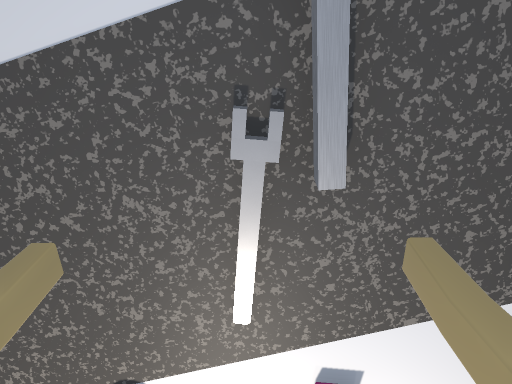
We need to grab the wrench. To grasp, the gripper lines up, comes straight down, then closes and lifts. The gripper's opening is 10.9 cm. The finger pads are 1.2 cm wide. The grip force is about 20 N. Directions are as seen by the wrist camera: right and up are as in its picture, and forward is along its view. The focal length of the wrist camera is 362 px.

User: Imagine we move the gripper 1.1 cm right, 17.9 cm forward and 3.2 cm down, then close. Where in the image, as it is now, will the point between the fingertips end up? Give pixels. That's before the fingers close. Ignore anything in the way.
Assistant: [260, 257]

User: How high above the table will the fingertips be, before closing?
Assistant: 0.4 cm

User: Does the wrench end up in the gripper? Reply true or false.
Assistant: true

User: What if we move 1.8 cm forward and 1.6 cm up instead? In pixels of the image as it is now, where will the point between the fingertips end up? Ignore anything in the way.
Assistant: [234, 205]

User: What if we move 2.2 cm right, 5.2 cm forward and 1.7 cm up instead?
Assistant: [286, 200]

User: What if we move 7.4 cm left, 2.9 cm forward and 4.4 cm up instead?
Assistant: [48, 131]
